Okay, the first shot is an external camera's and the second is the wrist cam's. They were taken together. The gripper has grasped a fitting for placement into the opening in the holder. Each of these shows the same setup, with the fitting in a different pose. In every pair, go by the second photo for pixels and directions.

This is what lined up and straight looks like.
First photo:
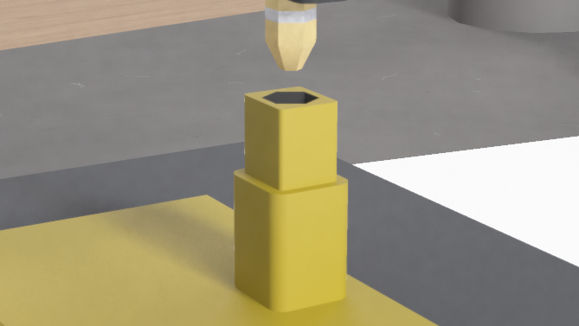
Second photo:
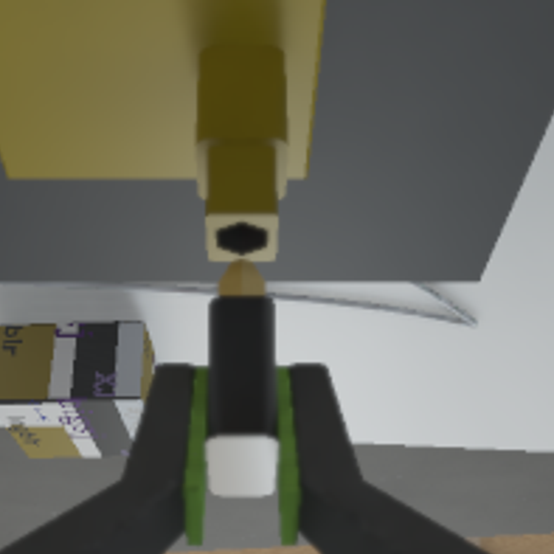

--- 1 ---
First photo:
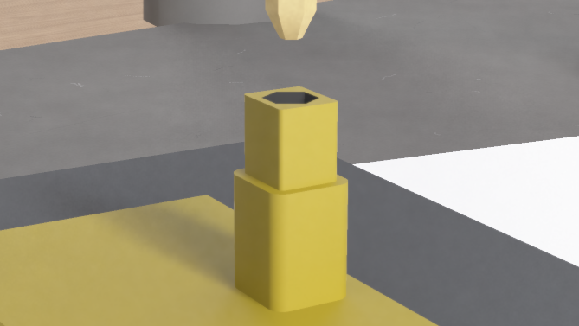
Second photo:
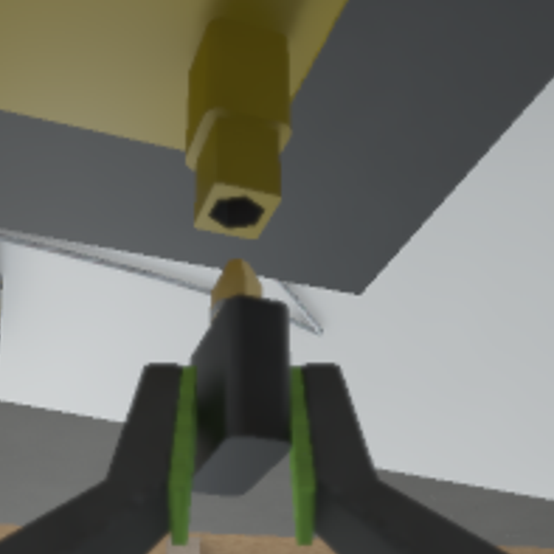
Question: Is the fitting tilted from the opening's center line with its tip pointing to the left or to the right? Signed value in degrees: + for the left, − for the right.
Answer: 0
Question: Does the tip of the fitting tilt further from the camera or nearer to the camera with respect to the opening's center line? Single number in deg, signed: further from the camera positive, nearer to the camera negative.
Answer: 0
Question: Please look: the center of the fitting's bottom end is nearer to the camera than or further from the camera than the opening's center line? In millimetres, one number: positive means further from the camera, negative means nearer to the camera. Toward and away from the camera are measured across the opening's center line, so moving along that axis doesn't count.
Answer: 0.0
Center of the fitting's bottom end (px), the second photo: [236, 264]
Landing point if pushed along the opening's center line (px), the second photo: [237, 212]

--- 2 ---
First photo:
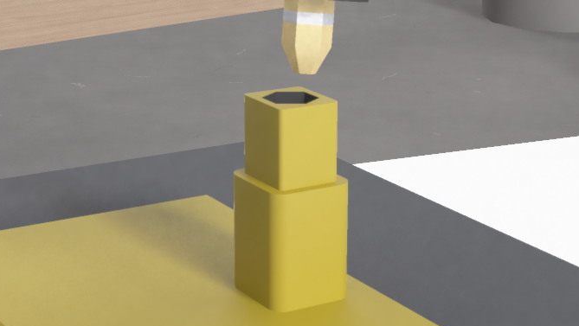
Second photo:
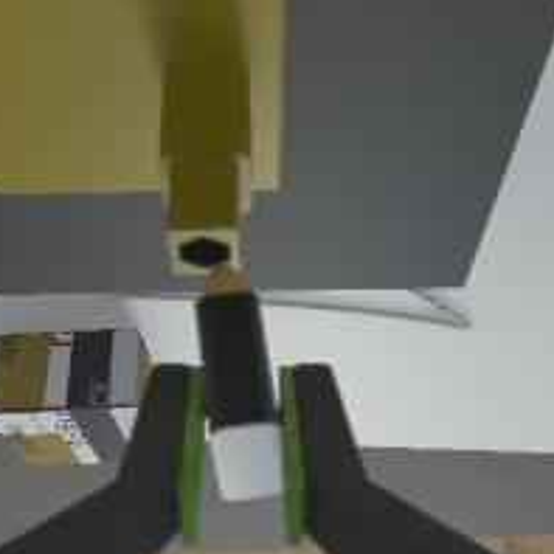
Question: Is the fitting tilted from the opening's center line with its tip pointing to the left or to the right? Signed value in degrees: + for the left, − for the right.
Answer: 7
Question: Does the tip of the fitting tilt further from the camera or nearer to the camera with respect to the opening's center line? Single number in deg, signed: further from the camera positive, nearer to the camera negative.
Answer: 5
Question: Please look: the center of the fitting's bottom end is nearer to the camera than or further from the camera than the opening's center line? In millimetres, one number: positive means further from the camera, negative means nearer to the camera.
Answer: -0.6
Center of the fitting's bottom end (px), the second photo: [222, 271]
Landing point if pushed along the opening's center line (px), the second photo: [222, 251]

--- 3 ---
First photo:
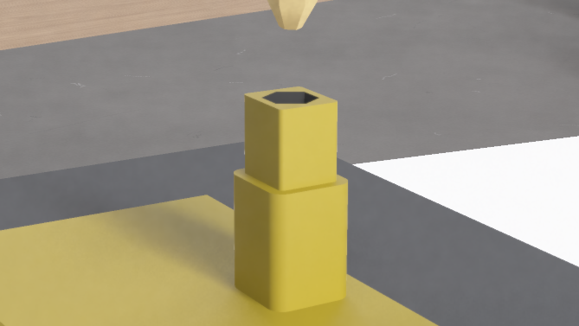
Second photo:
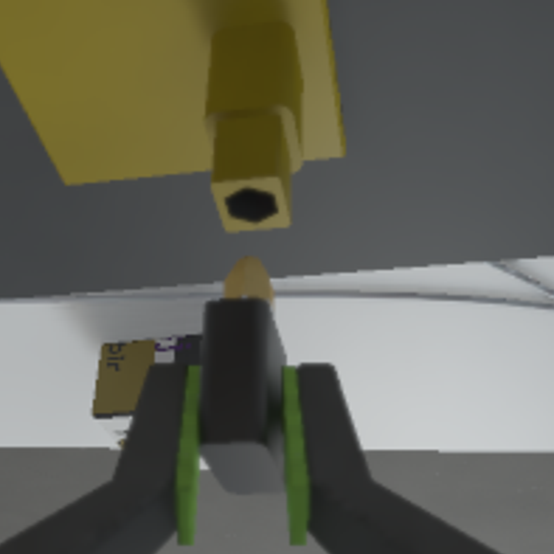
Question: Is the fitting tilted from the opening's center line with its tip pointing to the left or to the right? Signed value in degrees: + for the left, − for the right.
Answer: 1
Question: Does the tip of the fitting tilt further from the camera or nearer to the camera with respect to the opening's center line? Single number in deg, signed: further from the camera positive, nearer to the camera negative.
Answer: -5
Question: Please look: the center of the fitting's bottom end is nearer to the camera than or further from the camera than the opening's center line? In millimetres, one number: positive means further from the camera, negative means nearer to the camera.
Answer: -0.6
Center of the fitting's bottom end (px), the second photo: [249, 261]
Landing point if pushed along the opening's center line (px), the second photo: [252, 203]

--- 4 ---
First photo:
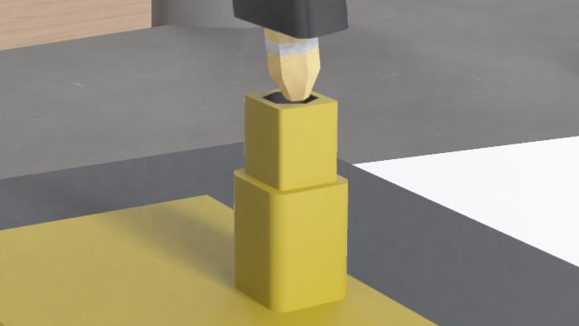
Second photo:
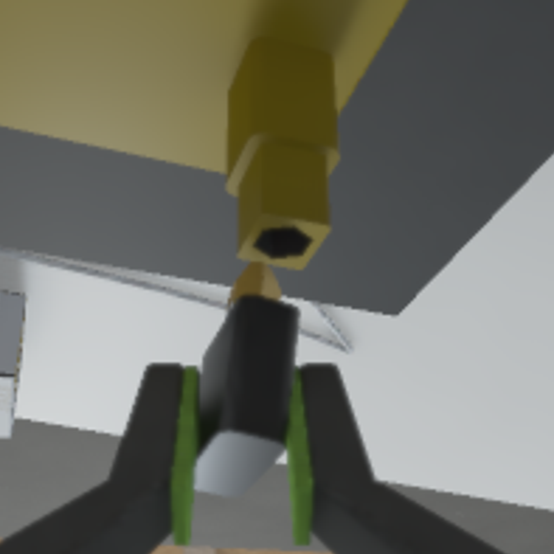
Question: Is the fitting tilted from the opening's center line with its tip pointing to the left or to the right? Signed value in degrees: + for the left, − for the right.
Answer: -7
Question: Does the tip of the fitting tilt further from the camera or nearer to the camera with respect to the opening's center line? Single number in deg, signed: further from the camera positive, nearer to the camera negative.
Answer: 2
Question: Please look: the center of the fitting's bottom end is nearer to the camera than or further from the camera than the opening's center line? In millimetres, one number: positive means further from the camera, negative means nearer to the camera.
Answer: 4.7
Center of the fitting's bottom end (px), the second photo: [258, 267]
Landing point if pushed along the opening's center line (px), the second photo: [258, 259]

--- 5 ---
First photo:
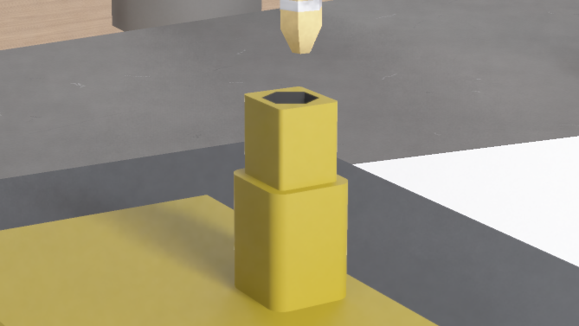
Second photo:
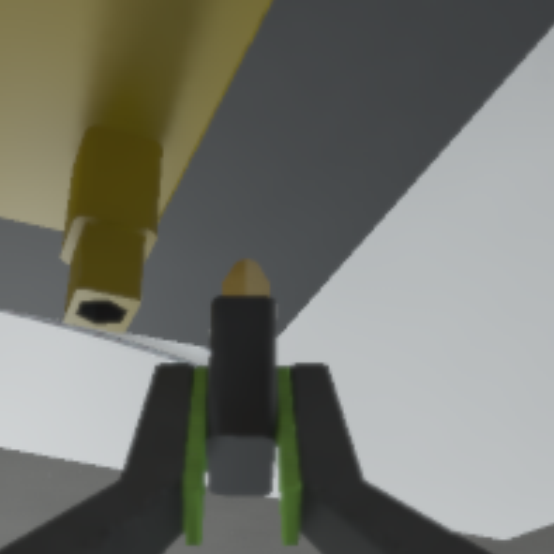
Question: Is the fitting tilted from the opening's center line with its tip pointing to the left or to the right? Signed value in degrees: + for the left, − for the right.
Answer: -1
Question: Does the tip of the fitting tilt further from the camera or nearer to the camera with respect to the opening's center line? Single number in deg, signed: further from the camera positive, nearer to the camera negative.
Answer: 0
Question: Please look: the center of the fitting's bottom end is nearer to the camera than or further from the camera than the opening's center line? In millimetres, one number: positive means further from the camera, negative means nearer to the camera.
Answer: -20.4
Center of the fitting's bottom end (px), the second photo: [246, 265]
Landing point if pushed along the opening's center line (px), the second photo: [246, 258]
